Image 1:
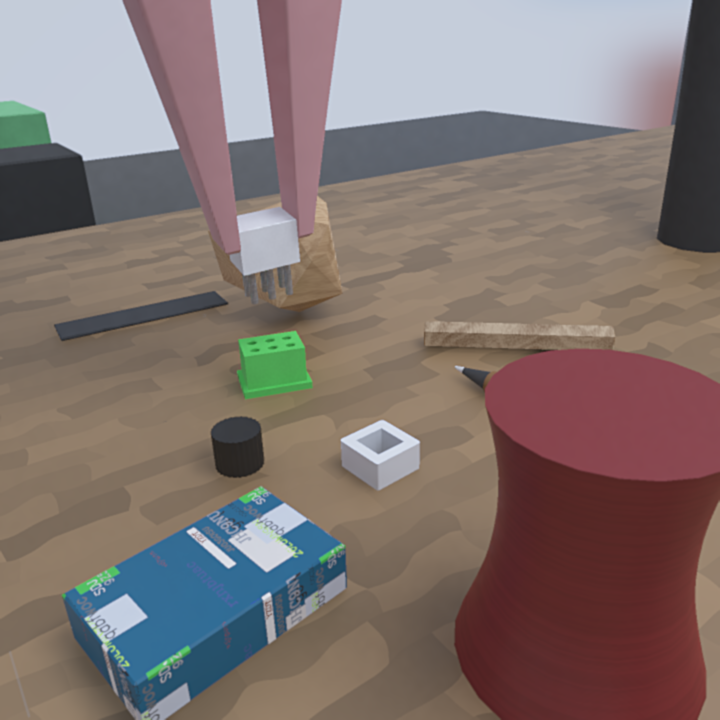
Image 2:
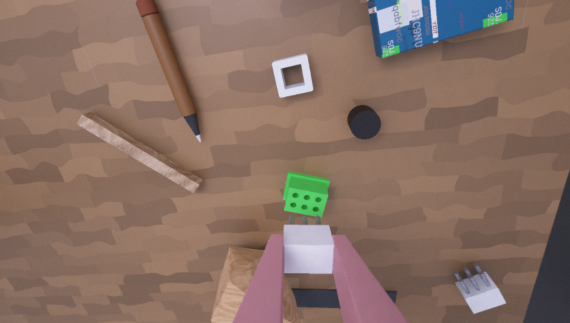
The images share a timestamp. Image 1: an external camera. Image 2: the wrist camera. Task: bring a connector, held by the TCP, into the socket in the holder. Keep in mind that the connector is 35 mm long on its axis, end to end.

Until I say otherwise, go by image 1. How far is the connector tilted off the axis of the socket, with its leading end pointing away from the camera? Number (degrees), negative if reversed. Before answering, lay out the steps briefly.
If it were straight, the connector would be seen about 69° from end-on
It's seen about 63° from end-on
Its rear end leans 69 - 63 = 6° nearer to the camera, so its leading end points further from the camera
Final answer: 6
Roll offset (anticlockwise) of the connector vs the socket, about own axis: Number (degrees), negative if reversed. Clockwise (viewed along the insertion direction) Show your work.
Across its leading end, its midline runs from [249, 299] to [288, 289]
Matched to the socket, that would run from [248, 297] to [289, 290]
So it's rolled about 10° anticlockwise
Final answer: 10
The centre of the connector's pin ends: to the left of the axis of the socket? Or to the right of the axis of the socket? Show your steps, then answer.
Leading end at [269, 294], socket at [270, 343]
Gap along the axis ≈ 23.7 mm
Pushed straight in, it lands at [273, 343]
Its miss has a component of 2.5 px to the right
Scale that way ≈ 2.22 px/mm
Offset = 2.5 / 2.22 = 1.1 mm
Final answer: right
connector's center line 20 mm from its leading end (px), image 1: [263, 252]
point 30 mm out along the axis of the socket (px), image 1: [265, 280]
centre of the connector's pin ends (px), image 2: [304, 223]
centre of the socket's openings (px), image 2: [305, 202]
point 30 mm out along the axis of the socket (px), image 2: [305, 230]
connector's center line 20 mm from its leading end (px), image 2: [306, 242]
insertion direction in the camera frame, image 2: [0.08, -0.42, 0.91]
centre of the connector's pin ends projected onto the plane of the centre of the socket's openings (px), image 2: [304, 202]
